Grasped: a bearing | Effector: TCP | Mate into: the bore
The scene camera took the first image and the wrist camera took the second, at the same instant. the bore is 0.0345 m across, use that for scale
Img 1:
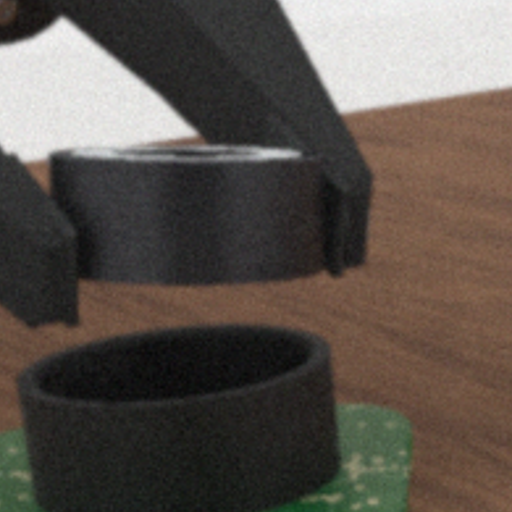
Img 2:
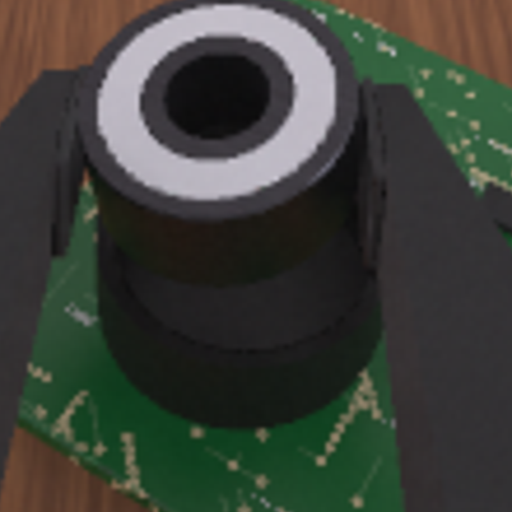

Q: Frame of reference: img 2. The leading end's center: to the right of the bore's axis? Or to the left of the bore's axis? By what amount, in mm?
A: 3.1 mm left

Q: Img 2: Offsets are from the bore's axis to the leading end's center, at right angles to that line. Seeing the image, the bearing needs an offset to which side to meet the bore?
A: The right

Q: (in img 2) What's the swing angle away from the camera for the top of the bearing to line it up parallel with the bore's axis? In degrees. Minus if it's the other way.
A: 2

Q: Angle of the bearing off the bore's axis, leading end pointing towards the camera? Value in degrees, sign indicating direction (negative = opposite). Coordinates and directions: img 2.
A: -2

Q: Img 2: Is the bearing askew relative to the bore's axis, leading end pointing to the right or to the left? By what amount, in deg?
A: 7° right

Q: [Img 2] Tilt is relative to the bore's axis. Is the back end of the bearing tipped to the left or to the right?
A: left

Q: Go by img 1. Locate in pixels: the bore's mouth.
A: (174, 362)

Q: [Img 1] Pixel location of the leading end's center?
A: (188, 269)

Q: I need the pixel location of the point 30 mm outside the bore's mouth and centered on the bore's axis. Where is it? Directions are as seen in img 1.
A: (144, 121)

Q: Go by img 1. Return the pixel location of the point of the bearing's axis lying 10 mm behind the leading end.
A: (187, 187)

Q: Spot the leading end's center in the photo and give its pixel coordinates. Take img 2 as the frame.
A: (228, 164)

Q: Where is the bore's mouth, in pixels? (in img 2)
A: (248, 223)

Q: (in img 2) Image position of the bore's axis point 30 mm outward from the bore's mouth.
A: (260, 72)

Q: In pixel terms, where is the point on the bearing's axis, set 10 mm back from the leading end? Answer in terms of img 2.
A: (220, 116)

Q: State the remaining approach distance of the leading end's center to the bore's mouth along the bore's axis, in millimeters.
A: 11.5 mm

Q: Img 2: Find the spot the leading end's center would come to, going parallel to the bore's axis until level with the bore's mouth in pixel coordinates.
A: (225, 218)

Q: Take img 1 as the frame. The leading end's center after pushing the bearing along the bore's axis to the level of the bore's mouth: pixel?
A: (198, 358)

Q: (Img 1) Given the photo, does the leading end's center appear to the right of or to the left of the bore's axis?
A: right

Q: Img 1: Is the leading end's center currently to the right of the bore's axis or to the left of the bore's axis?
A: right
